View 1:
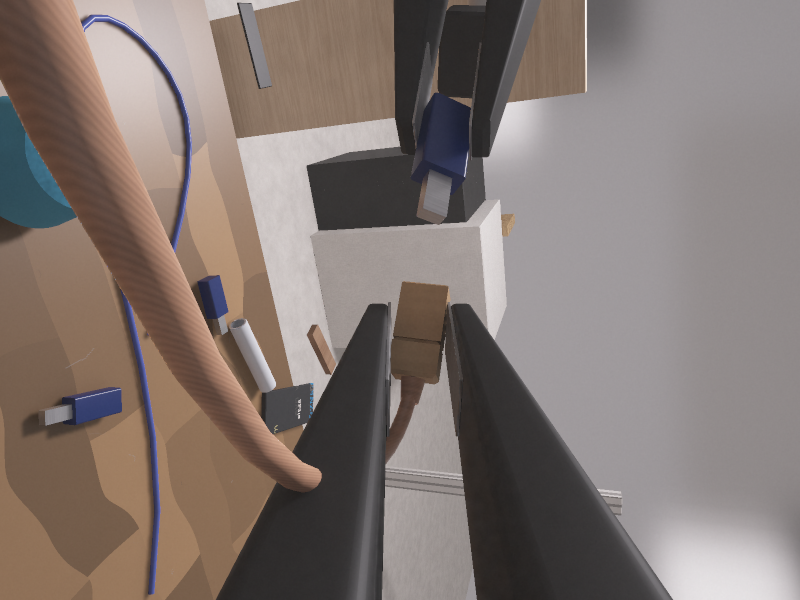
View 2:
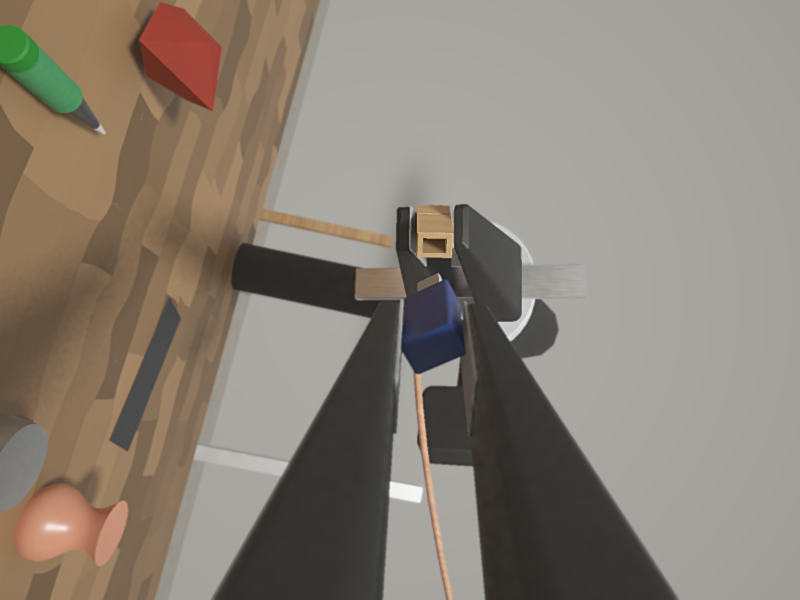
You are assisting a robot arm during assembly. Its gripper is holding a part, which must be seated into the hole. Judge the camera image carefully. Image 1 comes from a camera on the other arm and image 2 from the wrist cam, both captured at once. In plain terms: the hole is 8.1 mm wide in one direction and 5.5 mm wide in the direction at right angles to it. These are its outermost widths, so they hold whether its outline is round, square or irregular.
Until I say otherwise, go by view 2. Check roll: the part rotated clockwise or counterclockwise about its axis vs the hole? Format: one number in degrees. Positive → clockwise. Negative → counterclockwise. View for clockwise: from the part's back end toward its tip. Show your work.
Across its tip, its midline runs from (421, 288) to (441, 278)
Matched to the hole, that would run from (419, 283) to (442, 283)
So it's rolled about 29° counterclockwise
Answer: -29

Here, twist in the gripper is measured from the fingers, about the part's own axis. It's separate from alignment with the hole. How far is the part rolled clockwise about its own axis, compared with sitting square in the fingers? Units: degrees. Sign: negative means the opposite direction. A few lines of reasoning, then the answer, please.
Across its tip, its midline runs from (421, 288) to (441, 278)
Square in the fingers, that would run from (419, 283) to (442, 283)
So it's rolled about 29° counterclockwise
Answer: -29

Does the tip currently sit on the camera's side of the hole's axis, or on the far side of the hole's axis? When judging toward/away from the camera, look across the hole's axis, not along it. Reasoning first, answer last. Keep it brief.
View 2: tip at (431, 283), hole at (434, 245)
View 1: tip at (431, 216), hole at (427, 289)
Let g be the gap along the axis, d the offset away from view 2's camera, and s the offset to the right in view 2
s ≈ -1.8 mm
In view 2 it looks 11.4 mm out along the axis: 0.47 g + 0.88 d + 0.01 s = 11.4
In view 1 it looks 19.6 mm out along the axis: 0.94 g + 0.34 d + 0.02 s = 19.6
Solving: g = 20.1 mm, d = 2.3 mm
Answer: far side

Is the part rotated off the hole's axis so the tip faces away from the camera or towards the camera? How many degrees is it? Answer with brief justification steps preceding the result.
Tip at (431, 283)
30 mm back along its center line: (432, 328)
If it were straight, that would be at (434, 344)
The difference has a component of 15.2 px towards the camera
At about 3.08 px/mm, that's 15.2 / 3.08 = 4.9 mm
Its back end leans asin(4.9 / 30) = 9° that way, so its tip points away from the camera
Answer: away, 9°

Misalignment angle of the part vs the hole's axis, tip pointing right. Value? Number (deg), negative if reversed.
0

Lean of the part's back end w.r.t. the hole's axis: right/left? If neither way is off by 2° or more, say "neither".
neither

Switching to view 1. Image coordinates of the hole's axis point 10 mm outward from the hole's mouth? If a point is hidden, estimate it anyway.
(432, 254)

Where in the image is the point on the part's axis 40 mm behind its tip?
(448, 113)

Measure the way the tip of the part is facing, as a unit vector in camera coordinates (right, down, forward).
[-0.16, 0.87, -0.47]

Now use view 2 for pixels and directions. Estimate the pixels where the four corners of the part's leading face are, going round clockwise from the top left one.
(417, 282), (438, 272), (445, 284), (424, 294)

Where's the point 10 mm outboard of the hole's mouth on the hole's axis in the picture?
(435, 260)

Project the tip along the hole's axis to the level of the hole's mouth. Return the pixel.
(429, 252)

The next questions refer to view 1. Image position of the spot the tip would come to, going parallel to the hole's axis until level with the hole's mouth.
(420, 285)

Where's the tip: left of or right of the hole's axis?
left

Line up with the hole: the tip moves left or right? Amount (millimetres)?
right, 1.9 mm

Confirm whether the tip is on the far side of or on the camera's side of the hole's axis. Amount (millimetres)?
camera's side, 2.3 mm
